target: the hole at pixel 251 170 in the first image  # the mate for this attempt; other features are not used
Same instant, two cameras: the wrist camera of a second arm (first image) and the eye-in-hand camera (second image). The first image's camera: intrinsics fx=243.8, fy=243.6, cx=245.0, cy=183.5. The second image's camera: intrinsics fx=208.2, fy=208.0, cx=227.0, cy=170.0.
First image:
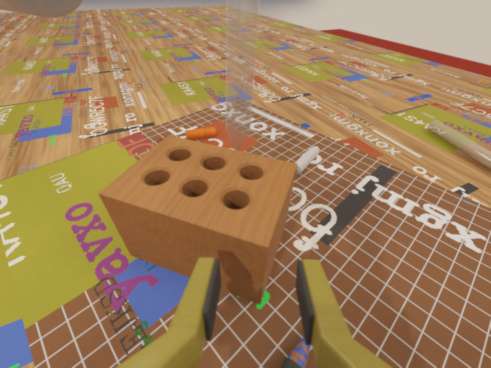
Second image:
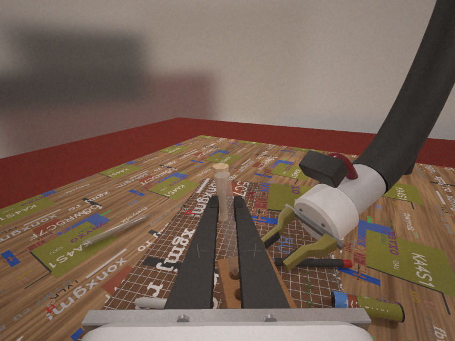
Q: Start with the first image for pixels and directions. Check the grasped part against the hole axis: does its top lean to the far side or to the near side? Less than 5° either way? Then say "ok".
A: ok
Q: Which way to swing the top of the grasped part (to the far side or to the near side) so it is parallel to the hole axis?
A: Near side
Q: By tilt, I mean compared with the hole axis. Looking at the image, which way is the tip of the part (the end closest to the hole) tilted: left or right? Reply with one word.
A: left
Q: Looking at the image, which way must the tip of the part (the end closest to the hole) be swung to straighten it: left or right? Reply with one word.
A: right
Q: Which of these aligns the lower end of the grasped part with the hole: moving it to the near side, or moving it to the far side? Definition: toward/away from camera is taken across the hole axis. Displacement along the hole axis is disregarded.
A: Near side
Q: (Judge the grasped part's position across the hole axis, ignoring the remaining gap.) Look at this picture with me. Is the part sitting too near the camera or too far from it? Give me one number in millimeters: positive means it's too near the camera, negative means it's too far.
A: -5.2 mm
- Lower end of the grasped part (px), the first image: [237, 148]
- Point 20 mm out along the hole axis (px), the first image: [253, 138]
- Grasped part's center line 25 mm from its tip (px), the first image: [239, 102]
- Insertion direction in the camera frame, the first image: [-0.02, 0.75, 0.66]
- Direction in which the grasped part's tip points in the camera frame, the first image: [-0.06, 0.79, 0.61]
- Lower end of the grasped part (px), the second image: [235, 274]
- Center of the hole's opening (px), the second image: [235, 273]
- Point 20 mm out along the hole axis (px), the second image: [235, 259]
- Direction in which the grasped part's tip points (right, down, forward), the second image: [0.11, 0.91, 0.40]
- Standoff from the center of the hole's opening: 10.3 mm
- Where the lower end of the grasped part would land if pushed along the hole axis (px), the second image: [235, 281]
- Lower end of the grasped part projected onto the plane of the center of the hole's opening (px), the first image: [237, 164]
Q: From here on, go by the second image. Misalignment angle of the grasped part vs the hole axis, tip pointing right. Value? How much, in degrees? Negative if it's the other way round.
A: 4
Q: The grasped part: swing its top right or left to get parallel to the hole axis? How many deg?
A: 4° right
